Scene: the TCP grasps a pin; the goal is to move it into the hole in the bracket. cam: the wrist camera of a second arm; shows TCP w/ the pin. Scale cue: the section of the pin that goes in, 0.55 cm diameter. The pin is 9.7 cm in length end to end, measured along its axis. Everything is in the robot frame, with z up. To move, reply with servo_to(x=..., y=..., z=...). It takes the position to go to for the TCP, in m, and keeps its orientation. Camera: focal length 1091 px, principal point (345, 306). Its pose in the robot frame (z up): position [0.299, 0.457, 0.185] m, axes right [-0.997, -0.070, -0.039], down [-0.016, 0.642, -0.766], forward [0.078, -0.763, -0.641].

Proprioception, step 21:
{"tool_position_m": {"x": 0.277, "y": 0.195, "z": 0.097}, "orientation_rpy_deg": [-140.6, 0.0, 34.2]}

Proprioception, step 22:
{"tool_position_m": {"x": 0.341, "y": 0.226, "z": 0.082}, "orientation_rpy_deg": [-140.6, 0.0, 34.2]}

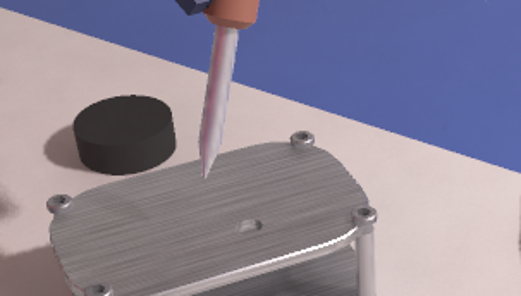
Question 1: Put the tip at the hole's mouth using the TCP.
servo_to(x=0.332, y=0.225, z=0.067)
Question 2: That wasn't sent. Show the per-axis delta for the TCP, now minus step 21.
{"x": 0.064, "y": 0.031, "z": -0.015}
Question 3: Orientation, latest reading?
[-140.6, 0.0, 34.2]
